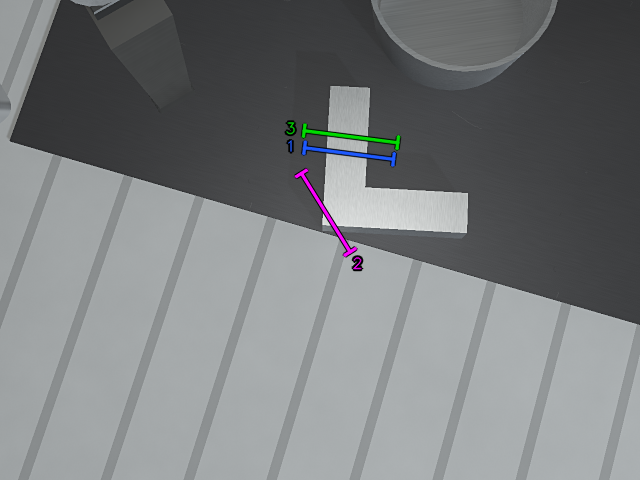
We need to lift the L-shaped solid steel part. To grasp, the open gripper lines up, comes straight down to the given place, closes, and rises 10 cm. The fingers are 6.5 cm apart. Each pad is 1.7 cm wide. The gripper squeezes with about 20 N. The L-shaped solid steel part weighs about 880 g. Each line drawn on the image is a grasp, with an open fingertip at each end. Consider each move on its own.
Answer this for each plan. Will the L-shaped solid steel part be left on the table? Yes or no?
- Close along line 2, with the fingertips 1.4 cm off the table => Yes
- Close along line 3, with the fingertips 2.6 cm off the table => Yes
